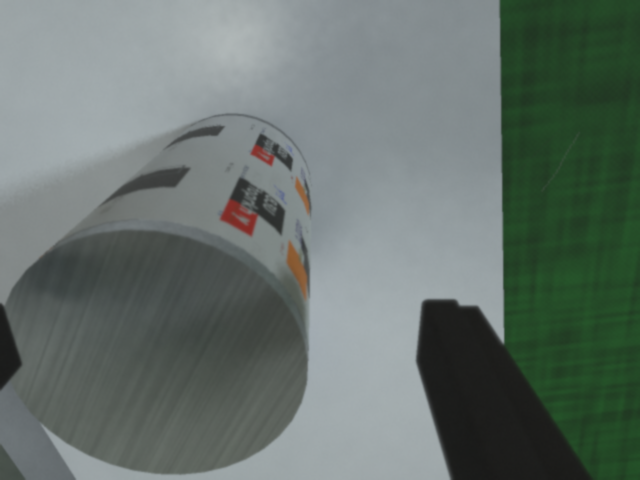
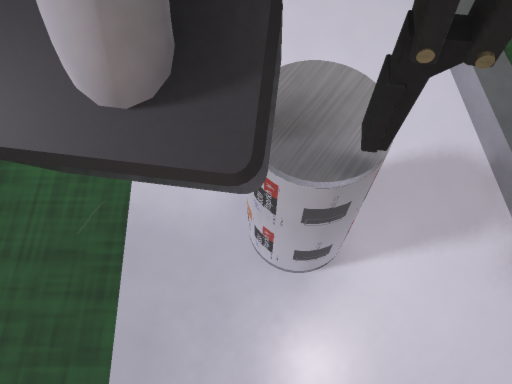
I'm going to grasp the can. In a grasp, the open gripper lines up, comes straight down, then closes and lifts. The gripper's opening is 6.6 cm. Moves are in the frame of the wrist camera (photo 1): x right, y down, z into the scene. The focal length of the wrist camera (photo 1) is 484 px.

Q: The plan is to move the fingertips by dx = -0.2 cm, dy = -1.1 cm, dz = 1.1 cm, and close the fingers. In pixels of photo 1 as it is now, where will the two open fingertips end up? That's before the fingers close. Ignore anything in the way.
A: (38, 265) and (393, 263)

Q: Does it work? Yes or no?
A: No
